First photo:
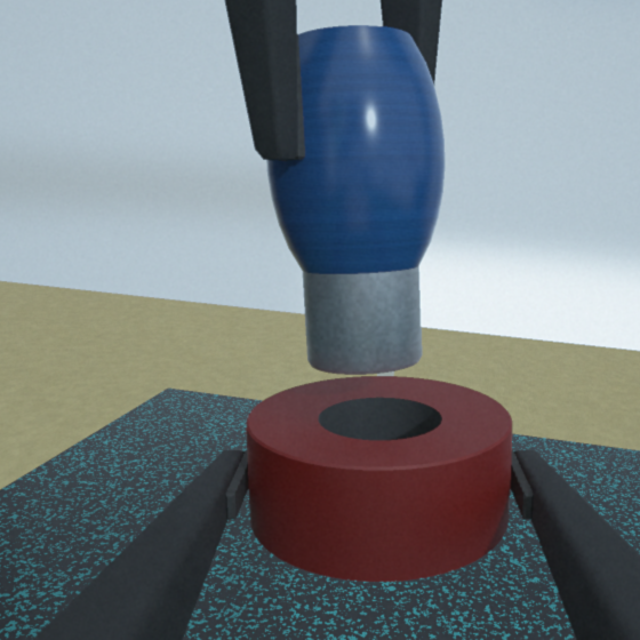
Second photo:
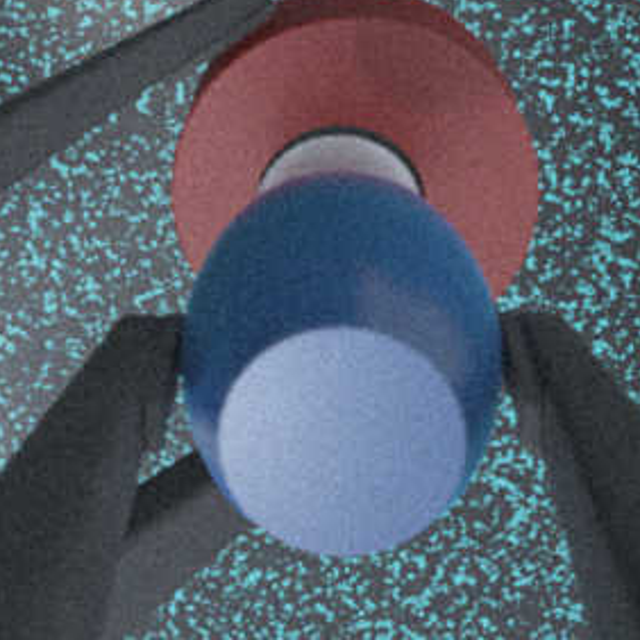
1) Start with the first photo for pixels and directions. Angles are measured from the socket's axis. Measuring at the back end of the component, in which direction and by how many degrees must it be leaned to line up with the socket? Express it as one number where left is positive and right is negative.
-2°
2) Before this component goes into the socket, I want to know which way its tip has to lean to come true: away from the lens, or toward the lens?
Away from the lens
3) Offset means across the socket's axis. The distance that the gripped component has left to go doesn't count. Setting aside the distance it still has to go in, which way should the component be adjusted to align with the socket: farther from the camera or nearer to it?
Nearer
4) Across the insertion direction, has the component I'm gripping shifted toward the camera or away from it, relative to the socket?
It has shifted away from the camera.
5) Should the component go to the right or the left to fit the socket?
It should go to the right.
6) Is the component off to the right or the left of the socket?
It's off to the left.
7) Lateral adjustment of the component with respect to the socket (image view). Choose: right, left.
Right
